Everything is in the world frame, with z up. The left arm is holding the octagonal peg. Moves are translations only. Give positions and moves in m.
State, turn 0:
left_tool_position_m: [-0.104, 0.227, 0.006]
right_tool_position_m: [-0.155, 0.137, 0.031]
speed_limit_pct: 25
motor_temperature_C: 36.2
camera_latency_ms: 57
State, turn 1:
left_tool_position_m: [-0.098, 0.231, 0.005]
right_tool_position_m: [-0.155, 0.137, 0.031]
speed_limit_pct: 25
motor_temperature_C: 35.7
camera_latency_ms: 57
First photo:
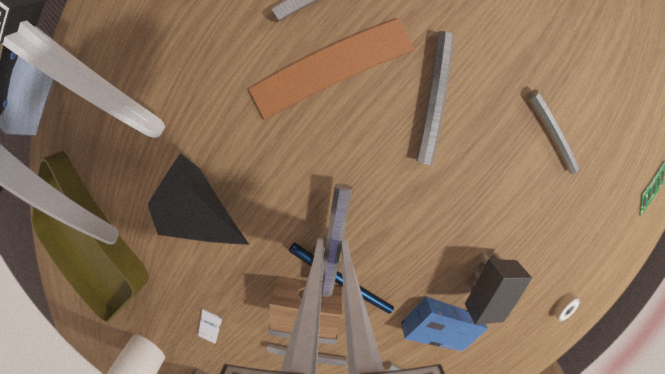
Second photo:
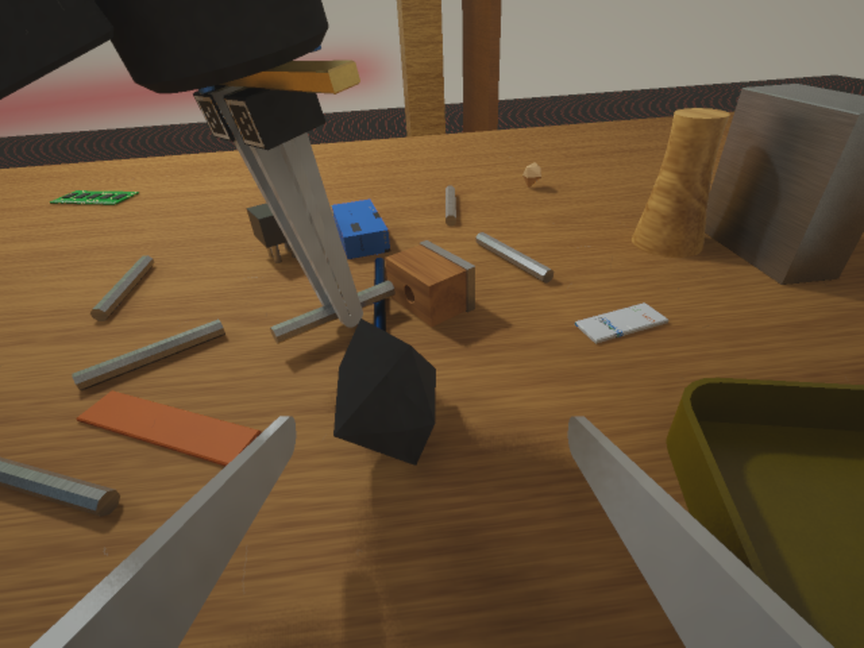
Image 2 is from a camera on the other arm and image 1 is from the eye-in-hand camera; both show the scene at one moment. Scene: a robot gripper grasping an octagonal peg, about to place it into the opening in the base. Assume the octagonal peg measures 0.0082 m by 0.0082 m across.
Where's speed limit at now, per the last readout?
25%
